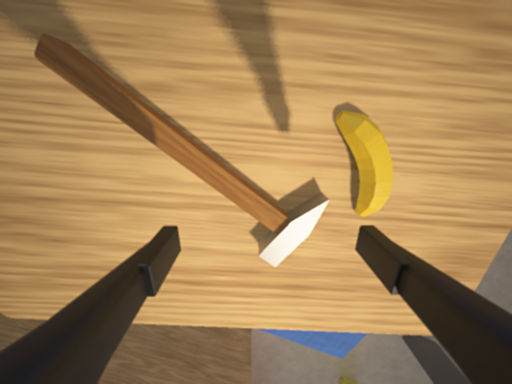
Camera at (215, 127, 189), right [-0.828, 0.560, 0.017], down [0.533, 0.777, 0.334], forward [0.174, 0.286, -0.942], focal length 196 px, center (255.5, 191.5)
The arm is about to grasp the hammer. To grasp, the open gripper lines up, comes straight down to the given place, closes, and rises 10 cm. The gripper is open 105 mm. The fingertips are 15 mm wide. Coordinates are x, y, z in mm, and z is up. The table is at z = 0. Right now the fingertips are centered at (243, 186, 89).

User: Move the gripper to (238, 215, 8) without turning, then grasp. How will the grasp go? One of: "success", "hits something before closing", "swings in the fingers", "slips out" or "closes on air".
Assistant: success

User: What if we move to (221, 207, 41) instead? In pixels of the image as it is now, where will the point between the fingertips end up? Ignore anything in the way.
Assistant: (299, 211)

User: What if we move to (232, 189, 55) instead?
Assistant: (279, 208)

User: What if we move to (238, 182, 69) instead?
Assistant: (270, 213)

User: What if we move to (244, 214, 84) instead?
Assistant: (289, 264)
